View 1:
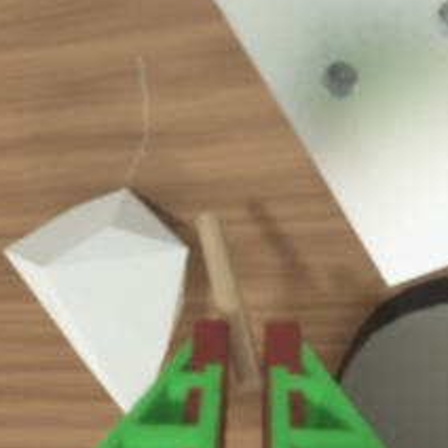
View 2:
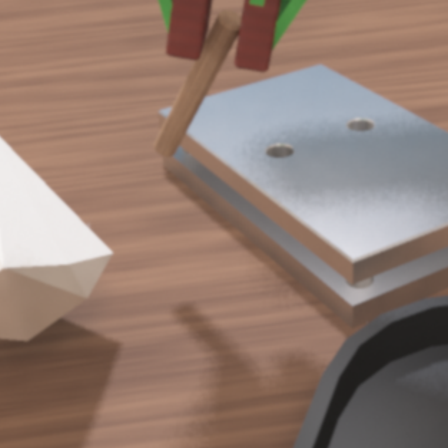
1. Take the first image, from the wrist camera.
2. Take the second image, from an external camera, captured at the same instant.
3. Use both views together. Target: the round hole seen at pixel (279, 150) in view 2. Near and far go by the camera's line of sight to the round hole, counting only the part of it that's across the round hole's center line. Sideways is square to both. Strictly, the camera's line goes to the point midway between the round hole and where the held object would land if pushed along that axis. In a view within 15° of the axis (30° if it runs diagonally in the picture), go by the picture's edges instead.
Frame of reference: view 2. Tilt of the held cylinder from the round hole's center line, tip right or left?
Left

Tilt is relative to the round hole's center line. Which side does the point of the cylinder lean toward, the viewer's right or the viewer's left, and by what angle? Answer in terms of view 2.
The viewer's left, 23°

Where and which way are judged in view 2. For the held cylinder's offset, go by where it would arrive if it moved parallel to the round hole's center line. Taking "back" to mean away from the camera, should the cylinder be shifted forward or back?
back

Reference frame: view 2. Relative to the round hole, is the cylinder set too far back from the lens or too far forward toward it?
Too far forward toward the lens, 20 mm.

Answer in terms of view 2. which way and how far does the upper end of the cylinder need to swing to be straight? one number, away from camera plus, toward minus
+24°
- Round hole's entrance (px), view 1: [339, 80]
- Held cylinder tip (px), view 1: [207, 218]
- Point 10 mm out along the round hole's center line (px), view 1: [331, 102]
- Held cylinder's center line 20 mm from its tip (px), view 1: [232, 311]
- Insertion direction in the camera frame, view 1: [0.23, -0.59, 0.77]
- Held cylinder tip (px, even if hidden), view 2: [164, 148]
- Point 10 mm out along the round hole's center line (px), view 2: [278, 106]
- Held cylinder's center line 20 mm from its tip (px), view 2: [201, 77]
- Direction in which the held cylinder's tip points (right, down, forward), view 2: [-0.35, 0.57, 0.74]
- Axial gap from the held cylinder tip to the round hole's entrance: 12 mm
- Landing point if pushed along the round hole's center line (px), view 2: [170, 207]
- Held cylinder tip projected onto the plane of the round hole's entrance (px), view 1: [225, 185]

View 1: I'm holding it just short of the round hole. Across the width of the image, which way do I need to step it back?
To the right.

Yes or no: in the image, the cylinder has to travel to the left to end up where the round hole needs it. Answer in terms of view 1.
No
